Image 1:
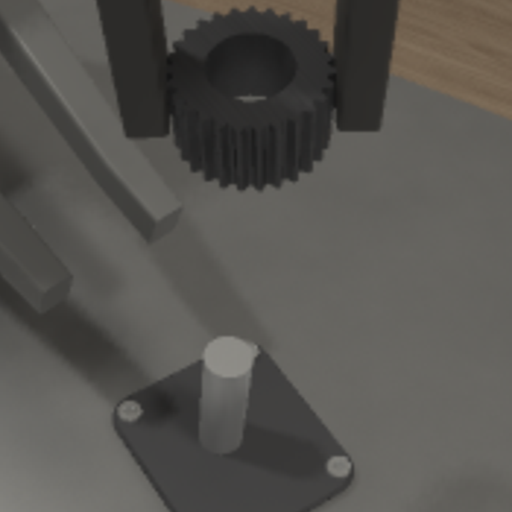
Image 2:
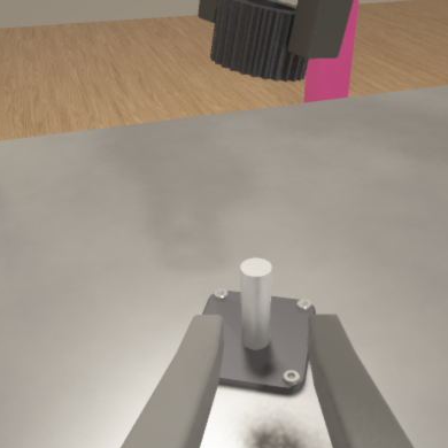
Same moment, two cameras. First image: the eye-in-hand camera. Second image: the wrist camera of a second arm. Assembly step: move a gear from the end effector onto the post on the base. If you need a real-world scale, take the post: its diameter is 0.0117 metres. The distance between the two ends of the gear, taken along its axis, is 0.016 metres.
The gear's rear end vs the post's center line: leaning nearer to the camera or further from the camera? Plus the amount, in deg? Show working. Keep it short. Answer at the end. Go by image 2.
If it were straight, the gear would be seen about 75° from end-on
It's seen about 78° from end-on
Its rear end leans 78 - 75 = 3° further from the camera, so its lower end points nearer to the camera
Answer: further, 3 deg
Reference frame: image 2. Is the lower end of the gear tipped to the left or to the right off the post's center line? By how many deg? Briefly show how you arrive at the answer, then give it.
Lower end at (257,66)
10 mm back along its center line: (264,29)
If it were straight, that would be at (258,29)
The difference has a component of 6.8 px to the right
At about 3.61 px/mm, that's 6.8 / 3.61 = 1.9 mm
Its rear end leans asin(1.9 / 10) = 11° that way, so its lower end points to the left
Answer: left, 11 deg
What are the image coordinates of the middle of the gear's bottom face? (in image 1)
(252,127)
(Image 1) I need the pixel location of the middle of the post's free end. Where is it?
(228,356)
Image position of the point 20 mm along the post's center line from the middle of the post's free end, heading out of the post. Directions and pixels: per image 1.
(233,305)
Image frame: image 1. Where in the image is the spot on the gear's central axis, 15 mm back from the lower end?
(250,71)
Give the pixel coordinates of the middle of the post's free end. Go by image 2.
(256,267)
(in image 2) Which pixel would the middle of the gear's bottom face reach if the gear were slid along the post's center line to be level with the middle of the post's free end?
(256,267)
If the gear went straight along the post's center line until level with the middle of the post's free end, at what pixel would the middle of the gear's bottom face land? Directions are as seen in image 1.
(228,356)
